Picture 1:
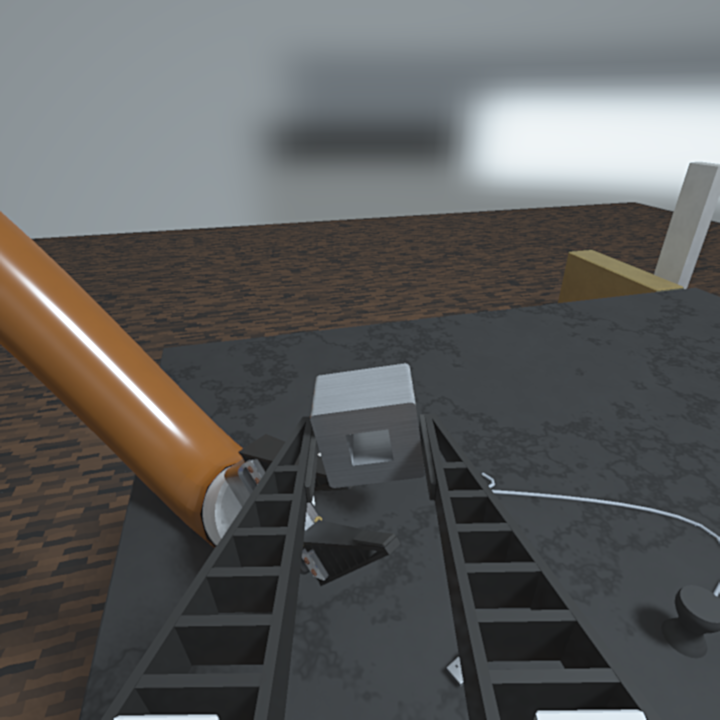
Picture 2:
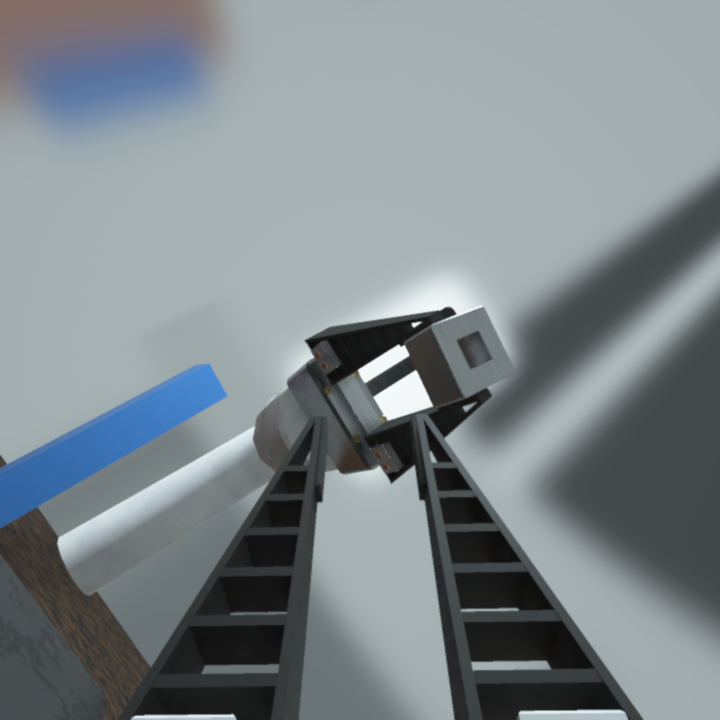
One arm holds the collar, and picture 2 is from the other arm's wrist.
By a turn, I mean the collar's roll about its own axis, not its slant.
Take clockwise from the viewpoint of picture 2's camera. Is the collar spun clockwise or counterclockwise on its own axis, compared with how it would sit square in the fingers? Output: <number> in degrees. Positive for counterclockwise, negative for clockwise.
-8
